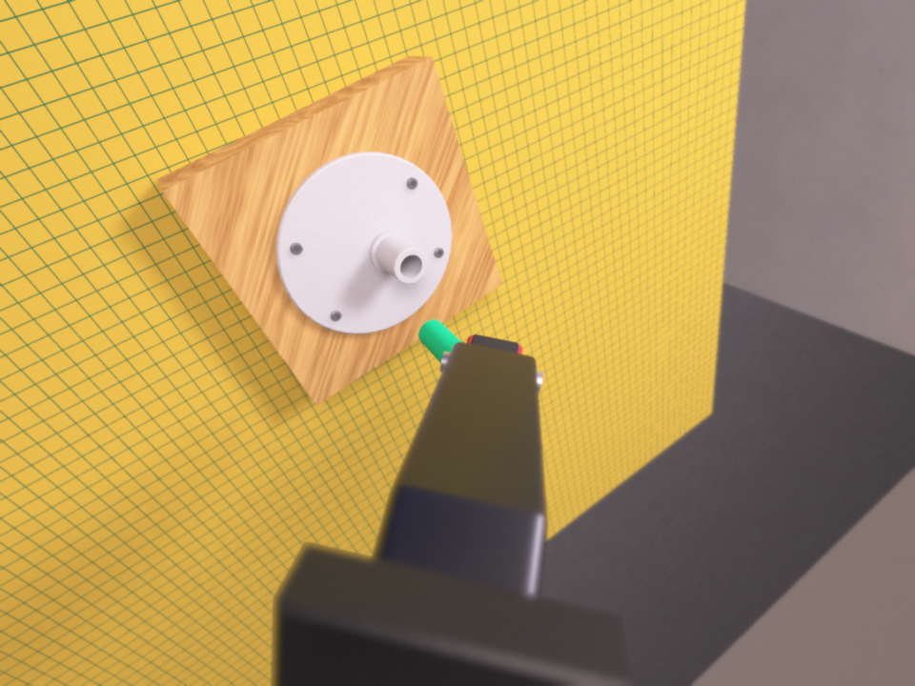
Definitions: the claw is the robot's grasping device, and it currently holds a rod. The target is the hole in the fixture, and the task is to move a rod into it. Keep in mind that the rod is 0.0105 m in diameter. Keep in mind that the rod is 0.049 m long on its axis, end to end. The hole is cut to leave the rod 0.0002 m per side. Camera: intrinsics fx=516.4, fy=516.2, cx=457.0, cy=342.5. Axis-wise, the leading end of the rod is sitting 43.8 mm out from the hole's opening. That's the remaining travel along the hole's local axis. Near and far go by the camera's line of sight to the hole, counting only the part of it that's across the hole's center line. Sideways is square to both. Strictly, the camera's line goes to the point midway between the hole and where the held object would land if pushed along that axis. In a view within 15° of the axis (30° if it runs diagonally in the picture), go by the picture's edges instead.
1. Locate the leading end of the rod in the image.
(431, 332)
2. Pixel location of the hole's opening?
(411, 266)
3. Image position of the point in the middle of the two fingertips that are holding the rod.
(487, 382)
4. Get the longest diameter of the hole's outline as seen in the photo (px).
24
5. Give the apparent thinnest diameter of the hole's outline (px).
21
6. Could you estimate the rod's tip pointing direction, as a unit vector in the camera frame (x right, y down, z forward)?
[-0.44, -0.42, 0.79]
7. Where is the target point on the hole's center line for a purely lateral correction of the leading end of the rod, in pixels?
(463, 303)
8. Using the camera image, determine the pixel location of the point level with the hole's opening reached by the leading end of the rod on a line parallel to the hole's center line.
(383, 291)
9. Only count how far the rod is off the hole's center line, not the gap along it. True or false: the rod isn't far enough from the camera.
True
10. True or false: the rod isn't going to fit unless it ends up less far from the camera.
False
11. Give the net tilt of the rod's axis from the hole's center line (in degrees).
5
